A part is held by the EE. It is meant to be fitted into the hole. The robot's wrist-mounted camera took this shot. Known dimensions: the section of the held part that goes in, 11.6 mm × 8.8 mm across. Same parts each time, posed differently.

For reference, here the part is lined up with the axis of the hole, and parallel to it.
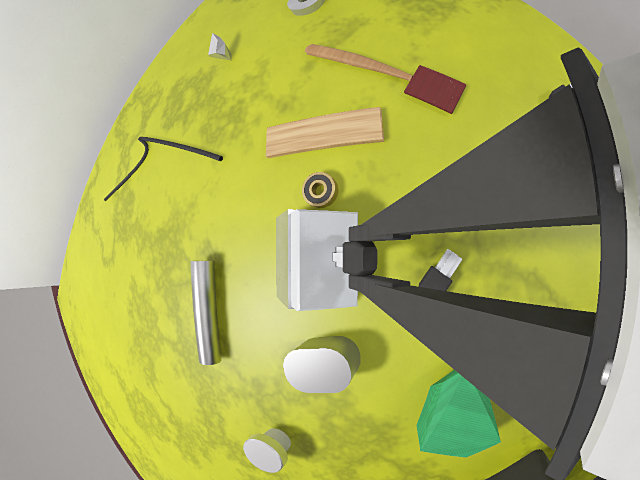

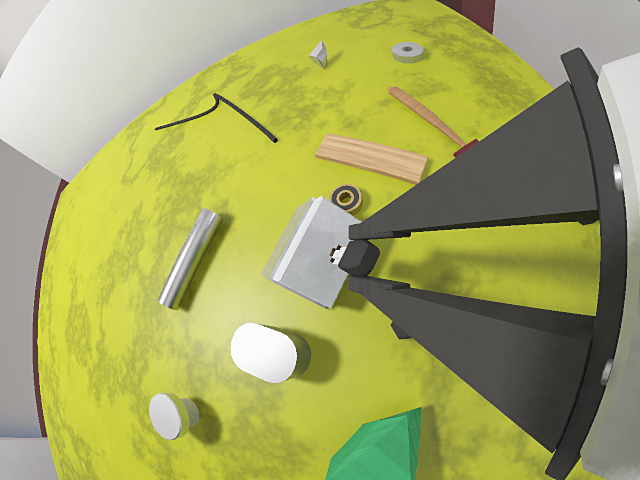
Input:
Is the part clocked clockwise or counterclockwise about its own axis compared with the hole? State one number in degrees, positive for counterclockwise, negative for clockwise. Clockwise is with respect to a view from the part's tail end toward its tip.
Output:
-1
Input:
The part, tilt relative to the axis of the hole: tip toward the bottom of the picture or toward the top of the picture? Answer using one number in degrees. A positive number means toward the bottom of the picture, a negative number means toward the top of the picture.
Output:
2
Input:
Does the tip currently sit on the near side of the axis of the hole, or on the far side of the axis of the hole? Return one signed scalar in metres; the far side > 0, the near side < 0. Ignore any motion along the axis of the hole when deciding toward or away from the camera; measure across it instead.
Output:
-0.0011
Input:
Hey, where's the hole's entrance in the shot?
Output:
(338, 255)
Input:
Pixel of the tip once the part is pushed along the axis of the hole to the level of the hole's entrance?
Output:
(336, 258)
